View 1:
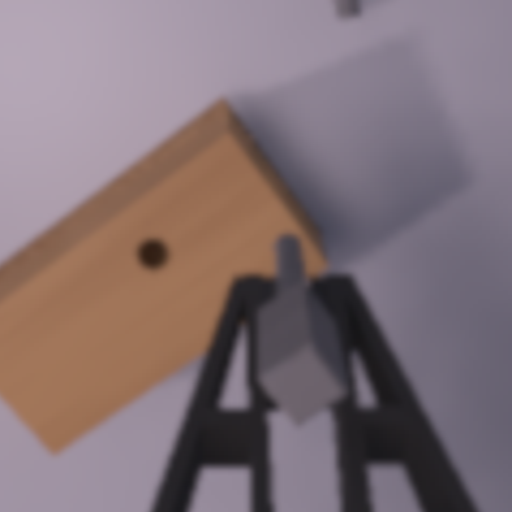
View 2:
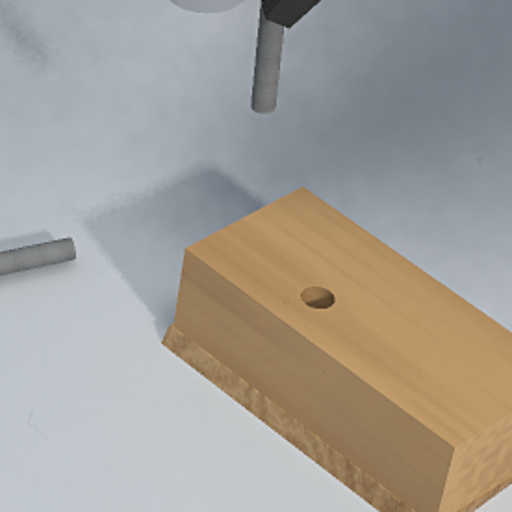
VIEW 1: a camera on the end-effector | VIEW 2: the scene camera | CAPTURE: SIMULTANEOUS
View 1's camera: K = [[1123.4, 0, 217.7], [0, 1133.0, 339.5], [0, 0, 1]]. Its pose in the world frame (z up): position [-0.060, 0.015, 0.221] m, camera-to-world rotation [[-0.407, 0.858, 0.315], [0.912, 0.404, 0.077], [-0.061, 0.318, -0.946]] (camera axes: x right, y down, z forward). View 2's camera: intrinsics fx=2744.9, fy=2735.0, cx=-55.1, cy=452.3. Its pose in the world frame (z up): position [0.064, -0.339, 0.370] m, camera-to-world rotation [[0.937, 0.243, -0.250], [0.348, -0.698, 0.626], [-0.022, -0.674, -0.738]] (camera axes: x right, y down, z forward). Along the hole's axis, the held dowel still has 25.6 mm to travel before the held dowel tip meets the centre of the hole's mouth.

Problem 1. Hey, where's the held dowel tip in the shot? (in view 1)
[287, 246]
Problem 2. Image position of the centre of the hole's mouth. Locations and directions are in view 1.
[153, 254]
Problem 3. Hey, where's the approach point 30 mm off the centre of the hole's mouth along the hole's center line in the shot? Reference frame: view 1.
[143, 316]
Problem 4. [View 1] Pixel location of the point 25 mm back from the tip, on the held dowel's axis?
[293, 294]
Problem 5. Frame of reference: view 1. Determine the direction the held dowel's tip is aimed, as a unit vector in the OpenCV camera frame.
[0.03, -0.34, 0.94]
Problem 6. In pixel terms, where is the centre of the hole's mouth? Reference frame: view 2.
[317, 297]
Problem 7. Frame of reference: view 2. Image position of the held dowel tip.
[263, 106]
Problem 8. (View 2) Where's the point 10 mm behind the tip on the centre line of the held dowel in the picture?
[267, 61]
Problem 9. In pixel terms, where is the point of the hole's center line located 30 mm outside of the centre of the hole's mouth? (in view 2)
[344, 166]
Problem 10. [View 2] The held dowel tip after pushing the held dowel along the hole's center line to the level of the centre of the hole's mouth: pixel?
[244, 217]
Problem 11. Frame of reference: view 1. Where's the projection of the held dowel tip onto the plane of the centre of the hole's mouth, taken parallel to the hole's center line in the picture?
[279, 200]
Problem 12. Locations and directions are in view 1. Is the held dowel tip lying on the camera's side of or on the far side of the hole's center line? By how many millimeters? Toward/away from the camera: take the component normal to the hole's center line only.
10.1 mm to the camera's side
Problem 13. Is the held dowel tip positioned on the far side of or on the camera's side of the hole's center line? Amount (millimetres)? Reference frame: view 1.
10.1 mm to the camera's side
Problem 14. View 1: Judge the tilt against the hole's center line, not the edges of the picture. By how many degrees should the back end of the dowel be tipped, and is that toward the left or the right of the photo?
2°, toward the right.
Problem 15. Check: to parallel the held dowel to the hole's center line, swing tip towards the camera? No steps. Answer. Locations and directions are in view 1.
Yes
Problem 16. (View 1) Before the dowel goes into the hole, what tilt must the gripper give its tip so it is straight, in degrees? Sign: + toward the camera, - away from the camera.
+4°
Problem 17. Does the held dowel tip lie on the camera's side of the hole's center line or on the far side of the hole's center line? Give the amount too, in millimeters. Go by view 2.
19.6 mm to the far side
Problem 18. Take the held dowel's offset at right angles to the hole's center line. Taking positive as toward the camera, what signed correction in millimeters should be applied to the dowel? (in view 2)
+19.6 mm
